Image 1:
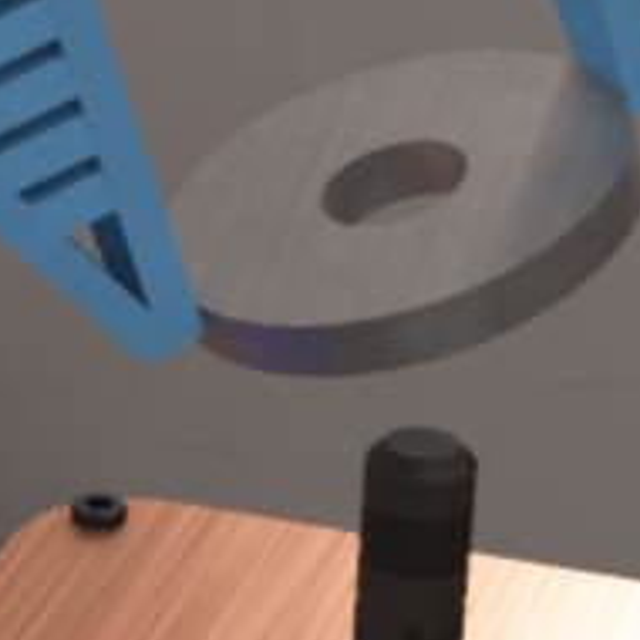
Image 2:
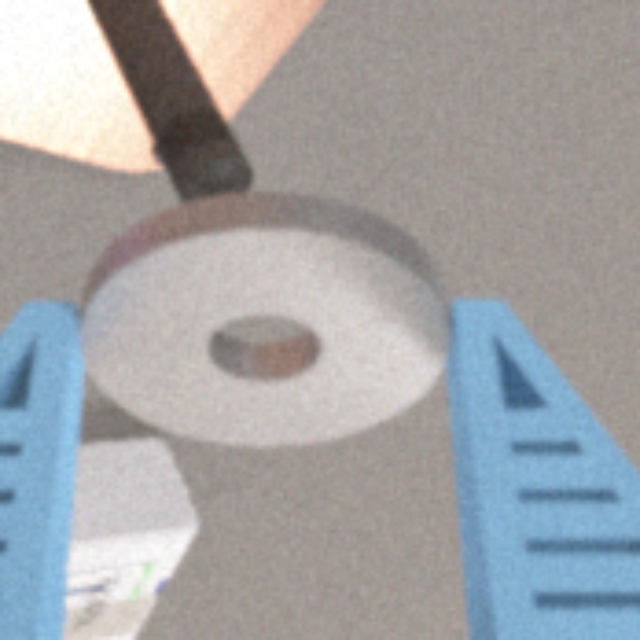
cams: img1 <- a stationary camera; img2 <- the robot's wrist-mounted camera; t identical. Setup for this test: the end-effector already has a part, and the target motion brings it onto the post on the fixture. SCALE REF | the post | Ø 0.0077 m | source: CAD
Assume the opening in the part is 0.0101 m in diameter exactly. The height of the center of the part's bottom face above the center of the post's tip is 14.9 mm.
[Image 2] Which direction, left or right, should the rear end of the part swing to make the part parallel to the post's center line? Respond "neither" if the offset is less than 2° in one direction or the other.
Right
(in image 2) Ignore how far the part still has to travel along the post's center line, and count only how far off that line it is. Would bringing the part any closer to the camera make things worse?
Yes
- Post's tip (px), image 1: (422, 442)
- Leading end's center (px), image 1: (411, 236)
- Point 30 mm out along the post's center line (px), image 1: (454, 24)
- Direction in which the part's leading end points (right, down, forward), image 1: [0.28, 0.82, 0.50]
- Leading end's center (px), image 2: (264, 310)
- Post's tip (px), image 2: (222, 196)
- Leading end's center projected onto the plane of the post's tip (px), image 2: (206, 195)
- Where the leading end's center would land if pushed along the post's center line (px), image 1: (396, 440)
